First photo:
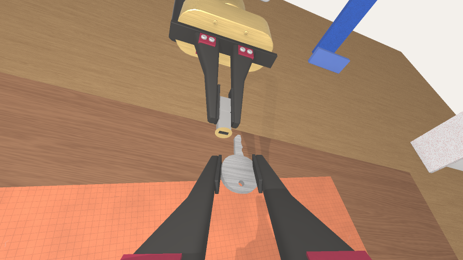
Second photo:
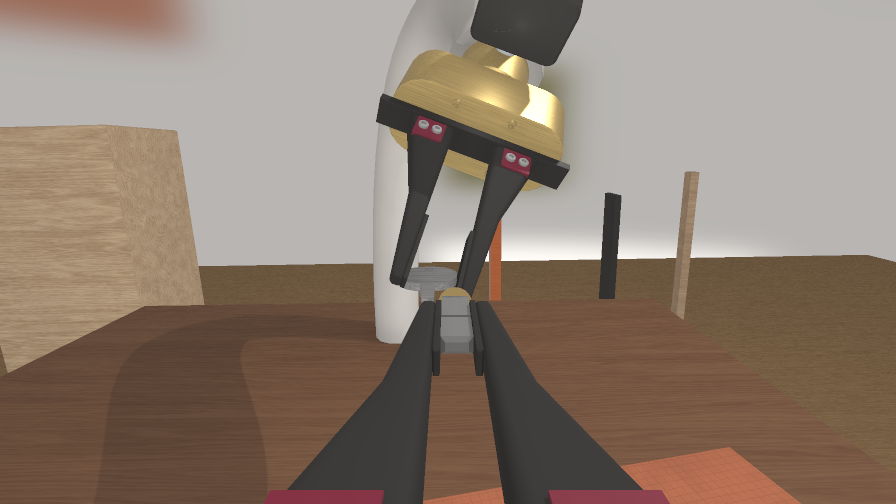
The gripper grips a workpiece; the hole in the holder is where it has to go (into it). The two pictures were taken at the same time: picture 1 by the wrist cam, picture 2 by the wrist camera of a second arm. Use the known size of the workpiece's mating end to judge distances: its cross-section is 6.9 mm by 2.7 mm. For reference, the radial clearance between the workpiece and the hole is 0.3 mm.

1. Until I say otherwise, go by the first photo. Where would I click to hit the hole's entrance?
[223, 132]
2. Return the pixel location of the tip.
[238, 135]
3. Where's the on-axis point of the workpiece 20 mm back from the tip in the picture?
[239, 158]
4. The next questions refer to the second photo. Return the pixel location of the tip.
[424, 302]
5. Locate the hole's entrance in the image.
[455, 303]
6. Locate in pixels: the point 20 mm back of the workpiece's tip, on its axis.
[426, 286]
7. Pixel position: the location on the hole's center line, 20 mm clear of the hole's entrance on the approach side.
[454, 286]
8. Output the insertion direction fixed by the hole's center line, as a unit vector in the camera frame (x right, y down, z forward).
[0.00, 0.23, -0.97]
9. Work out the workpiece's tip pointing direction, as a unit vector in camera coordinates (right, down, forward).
[0.00, 0.23, -0.97]
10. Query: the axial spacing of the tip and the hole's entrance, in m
0.000
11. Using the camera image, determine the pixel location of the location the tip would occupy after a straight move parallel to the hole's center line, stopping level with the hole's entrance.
[424, 302]
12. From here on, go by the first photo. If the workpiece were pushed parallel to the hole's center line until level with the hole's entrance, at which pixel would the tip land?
[238, 135]
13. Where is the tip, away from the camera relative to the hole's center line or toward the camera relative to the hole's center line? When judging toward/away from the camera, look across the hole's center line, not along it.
Away
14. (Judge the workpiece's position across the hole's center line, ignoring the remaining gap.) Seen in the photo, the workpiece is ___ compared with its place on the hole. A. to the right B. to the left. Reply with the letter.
A
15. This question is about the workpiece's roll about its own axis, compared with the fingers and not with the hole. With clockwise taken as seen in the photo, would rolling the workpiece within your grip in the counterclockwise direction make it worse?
No
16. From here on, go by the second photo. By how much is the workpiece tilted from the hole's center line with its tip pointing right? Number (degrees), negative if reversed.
0.0
